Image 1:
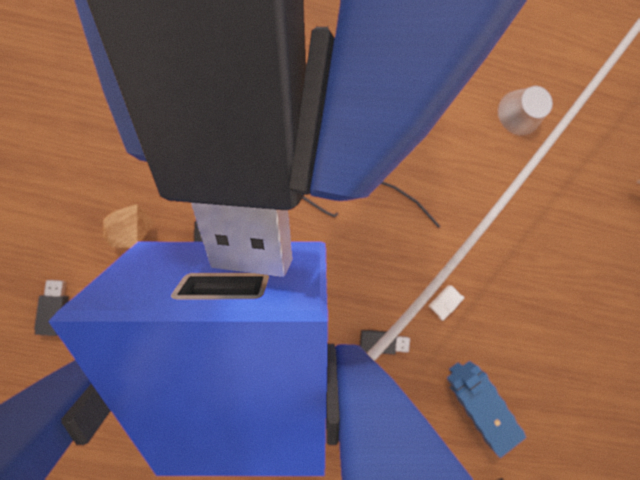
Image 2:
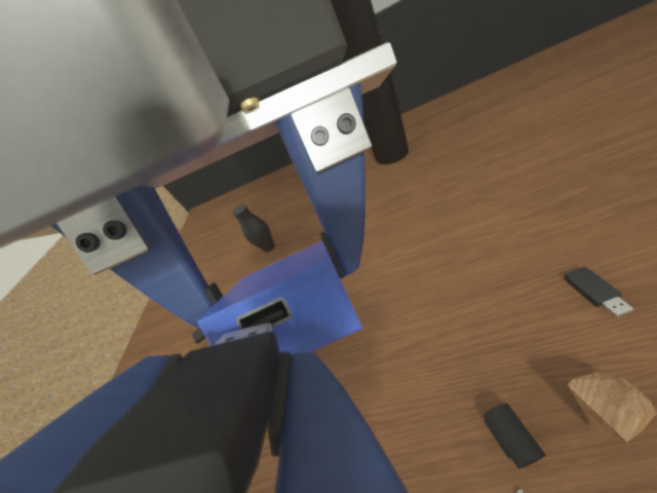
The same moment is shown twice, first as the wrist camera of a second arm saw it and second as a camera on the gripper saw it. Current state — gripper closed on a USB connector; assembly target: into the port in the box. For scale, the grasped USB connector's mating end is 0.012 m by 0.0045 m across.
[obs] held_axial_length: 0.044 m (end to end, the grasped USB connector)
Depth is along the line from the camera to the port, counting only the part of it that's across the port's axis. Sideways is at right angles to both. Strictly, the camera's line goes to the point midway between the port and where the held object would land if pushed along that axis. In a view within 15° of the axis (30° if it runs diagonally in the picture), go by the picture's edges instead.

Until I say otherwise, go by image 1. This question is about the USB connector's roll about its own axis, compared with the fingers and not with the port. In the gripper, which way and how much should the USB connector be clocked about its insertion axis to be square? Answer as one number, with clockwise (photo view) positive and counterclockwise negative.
13°
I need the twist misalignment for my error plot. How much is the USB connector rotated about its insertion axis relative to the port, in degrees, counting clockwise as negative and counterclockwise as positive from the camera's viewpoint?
-12°
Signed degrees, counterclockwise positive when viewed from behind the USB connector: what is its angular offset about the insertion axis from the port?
-12
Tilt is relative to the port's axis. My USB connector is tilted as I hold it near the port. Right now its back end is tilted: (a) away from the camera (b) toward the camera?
b
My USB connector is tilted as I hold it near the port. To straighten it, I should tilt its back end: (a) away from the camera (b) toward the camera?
a
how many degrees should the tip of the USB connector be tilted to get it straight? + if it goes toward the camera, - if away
+3°
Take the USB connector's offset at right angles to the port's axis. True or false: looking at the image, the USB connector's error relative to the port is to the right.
True
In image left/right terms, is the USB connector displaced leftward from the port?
No
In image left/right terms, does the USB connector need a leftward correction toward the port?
Yes
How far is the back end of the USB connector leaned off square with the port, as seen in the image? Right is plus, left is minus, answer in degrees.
-2°
